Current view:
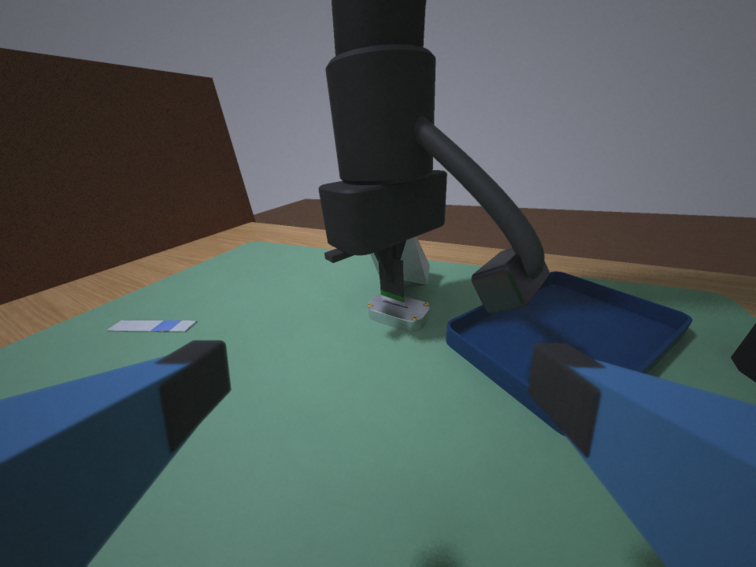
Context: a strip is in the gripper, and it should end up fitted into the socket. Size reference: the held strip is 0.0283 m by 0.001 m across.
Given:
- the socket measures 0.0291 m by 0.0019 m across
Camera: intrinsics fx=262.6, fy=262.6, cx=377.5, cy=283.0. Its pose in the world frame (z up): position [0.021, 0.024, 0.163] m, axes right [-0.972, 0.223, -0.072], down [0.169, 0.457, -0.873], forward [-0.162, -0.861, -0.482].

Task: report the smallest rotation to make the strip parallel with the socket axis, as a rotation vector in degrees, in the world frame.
[0, 0, 0]
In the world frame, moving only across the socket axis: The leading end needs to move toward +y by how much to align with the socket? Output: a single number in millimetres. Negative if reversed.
0
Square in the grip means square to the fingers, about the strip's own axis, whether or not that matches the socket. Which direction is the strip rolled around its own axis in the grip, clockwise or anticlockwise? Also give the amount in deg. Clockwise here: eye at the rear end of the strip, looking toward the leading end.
12° anticlockwise
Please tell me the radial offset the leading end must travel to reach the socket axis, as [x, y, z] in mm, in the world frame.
[-2.5, -0.1, 0.0]
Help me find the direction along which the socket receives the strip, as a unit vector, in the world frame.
[0.00, 0.00, -1.00]
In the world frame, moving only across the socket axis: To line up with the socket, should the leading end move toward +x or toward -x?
-x
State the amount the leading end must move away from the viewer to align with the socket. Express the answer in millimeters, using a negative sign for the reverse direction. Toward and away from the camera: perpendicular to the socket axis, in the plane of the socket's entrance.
1
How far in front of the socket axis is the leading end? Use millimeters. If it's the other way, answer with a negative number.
1
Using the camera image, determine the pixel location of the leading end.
(392, 301)
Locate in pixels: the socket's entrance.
(394, 304)
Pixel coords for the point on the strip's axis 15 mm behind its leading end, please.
(391, 288)
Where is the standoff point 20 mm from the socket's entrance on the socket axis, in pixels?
(394, 287)
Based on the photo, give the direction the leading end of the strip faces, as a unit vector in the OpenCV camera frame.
[0.07, 0.87, 0.48]
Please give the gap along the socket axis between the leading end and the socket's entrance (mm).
4
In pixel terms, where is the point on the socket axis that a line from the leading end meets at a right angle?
(394, 301)
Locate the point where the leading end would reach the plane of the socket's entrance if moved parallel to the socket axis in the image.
(392, 304)
